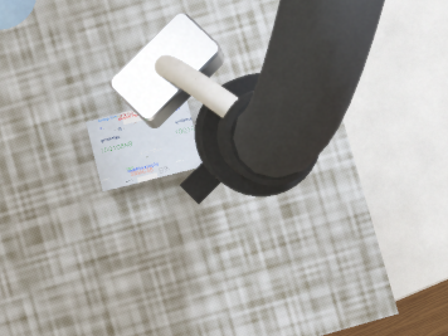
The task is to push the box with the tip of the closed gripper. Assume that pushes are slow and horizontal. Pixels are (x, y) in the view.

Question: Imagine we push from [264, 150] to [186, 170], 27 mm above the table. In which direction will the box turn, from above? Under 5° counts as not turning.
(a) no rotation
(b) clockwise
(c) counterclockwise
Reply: b
